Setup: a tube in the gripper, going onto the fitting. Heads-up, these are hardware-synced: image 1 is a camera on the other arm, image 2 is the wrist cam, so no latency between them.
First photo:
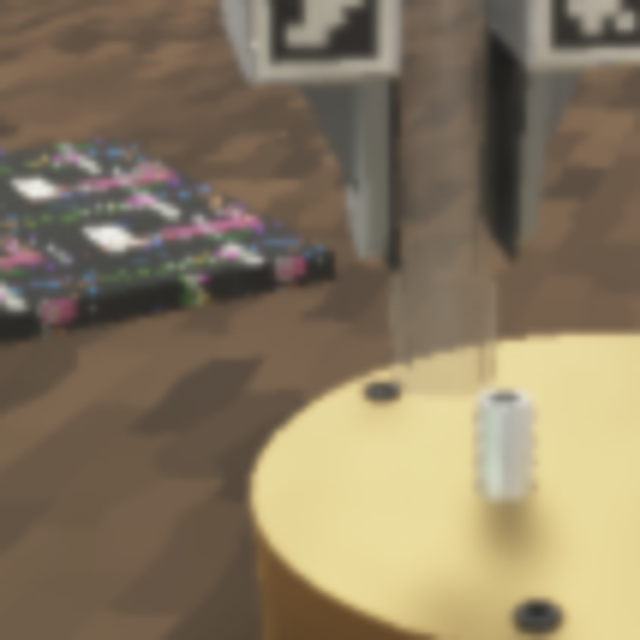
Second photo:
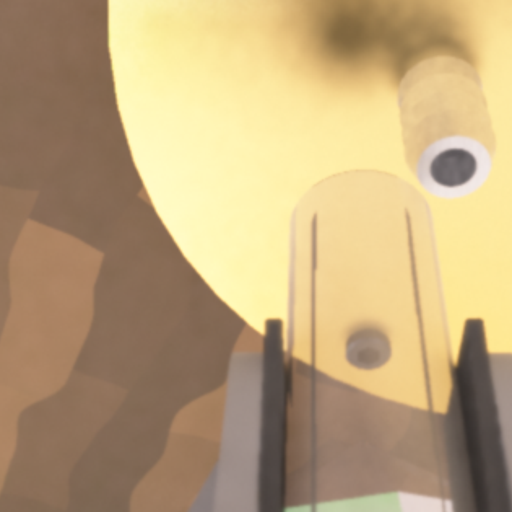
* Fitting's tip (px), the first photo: (504, 398)
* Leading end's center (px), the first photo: (444, 380)
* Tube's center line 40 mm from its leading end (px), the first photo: (435, 76)
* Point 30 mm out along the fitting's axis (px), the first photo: (501, 183)
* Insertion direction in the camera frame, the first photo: [-0.01, 0.92, 0.39]
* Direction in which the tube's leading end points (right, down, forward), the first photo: [0.00, 0.92, 0.39]
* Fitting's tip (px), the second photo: (453, 167)
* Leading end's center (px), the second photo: (360, 227)
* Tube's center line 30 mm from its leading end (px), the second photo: (376, 484)
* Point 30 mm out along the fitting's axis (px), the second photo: (497, 403)
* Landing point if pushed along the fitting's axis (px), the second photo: (358, 196)
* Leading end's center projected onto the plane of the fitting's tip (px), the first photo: (445, 414)

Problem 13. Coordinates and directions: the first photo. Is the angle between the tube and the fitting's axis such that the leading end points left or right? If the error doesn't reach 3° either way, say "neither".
neither

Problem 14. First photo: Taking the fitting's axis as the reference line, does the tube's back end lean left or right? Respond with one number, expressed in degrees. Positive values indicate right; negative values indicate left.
0

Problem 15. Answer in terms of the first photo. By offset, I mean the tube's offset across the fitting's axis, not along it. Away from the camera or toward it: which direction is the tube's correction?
Away from the camera.

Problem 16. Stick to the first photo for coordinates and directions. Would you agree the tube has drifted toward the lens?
Yes
